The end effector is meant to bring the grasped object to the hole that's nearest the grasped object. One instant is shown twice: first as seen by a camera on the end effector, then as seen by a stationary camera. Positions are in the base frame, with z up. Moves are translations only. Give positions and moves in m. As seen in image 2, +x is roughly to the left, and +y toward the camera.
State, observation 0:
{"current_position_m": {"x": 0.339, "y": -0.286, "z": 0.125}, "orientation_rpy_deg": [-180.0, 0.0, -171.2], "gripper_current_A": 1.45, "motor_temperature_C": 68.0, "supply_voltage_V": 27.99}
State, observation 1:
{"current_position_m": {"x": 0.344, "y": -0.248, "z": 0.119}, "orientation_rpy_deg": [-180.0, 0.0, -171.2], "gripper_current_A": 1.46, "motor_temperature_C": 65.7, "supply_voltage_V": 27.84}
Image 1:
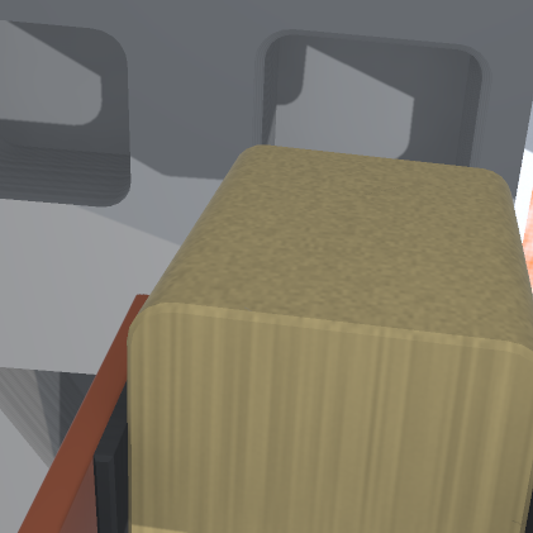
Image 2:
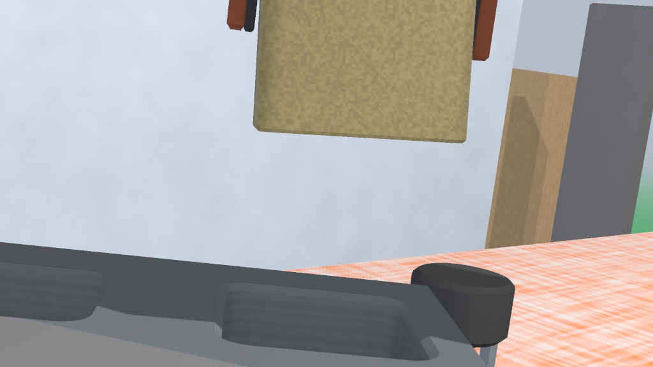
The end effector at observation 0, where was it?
{"x": 0.339, "y": -0.286, "z": 0.125}
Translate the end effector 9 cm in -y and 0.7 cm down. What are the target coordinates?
{"x": 0.344, "y": -0.338, "z": 0.112}
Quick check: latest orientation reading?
[-180.0, 0.0, -171.2]
